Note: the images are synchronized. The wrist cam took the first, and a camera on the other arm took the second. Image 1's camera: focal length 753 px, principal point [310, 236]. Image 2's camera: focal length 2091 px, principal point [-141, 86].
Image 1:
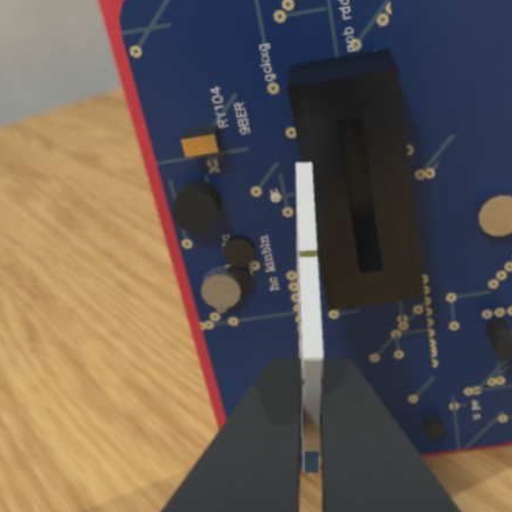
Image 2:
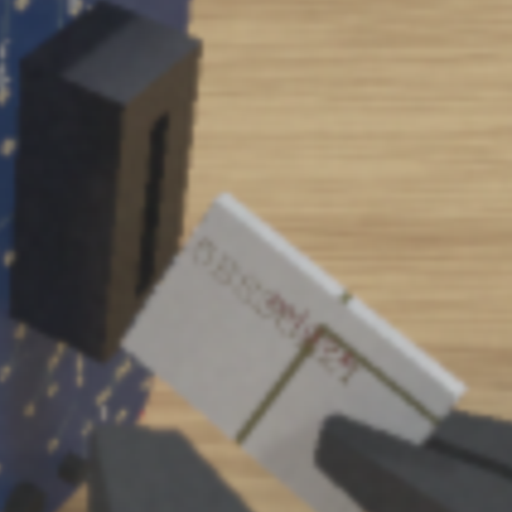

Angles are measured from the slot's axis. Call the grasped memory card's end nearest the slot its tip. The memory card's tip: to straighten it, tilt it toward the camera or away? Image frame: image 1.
Away, by 19°.
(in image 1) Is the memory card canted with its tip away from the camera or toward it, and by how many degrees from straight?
Tip toward the camera, 19°
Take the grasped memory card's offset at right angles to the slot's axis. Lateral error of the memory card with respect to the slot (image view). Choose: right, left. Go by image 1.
Left
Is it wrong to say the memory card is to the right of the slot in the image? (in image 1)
Yes
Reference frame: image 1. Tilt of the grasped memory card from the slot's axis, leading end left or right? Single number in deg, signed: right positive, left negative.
-1
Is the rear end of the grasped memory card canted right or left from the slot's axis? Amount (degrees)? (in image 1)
right, 1°
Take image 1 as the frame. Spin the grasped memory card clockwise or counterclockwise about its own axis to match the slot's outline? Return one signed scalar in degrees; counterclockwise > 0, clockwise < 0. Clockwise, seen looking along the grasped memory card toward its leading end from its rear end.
+10
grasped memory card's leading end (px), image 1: [303, 226]
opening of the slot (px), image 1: [360, 199]
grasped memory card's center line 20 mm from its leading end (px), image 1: [308, 337]
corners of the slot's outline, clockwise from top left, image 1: [335, 120], [361, 116], [383, 270], [359, 273]
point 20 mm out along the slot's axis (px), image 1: [369, 259]
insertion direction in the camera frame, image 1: [0.00, -0.44, 0.90]
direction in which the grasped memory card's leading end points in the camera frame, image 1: [-0.04, -0.70, 0.71]
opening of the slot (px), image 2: [152, 206]
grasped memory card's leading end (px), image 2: [170, 269]
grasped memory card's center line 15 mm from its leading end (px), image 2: [277, 358]
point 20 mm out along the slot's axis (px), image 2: [306, 277]
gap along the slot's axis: 7.9 mm
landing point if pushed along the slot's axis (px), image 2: [110, 240]
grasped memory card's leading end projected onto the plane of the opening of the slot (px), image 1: [304, 204]
